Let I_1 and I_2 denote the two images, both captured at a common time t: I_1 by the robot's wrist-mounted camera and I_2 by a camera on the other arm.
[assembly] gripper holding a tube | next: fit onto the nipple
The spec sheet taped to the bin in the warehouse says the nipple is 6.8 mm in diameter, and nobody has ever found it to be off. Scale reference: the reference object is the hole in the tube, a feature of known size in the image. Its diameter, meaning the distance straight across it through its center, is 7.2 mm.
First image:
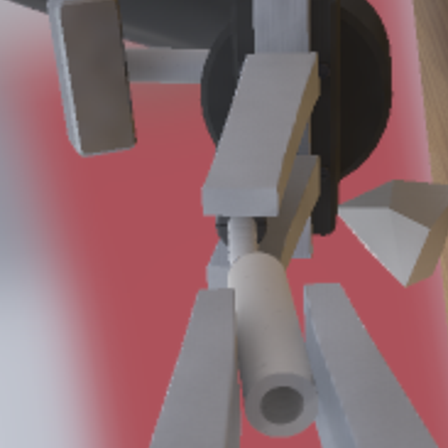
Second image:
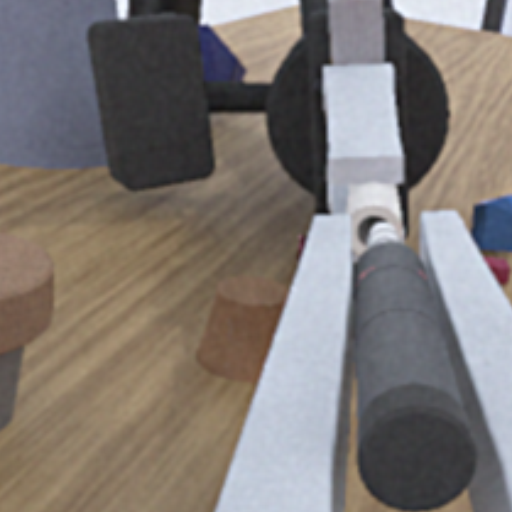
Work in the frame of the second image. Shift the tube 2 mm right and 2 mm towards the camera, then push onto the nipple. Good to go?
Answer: No. Swing the tube's tail end 3° towards the camera, pivoting on its leading end. Then make that move, and slide it straight on.
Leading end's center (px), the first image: (256, 279)
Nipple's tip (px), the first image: (244, 267)
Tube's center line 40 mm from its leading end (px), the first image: (276, 376)
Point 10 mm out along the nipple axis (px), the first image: (246, 285)
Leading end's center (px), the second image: (373, 232)
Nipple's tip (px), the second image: (383, 235)
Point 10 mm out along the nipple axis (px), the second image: (381, 222)
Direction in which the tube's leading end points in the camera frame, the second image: [-0.01, 0.26, -0.97]
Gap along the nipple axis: 11 mm
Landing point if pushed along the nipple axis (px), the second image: (375, 246)
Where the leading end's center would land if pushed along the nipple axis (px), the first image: (254, 259)
